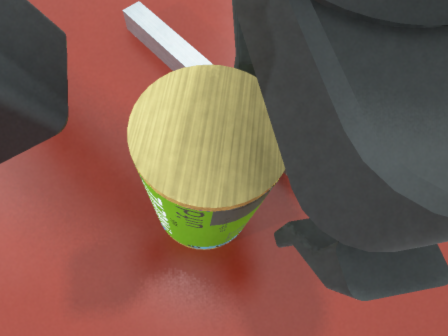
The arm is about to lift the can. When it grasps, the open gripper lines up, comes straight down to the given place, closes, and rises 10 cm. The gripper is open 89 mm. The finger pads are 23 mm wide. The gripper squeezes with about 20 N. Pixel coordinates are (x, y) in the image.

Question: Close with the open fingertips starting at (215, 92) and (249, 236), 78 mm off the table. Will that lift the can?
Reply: Yes
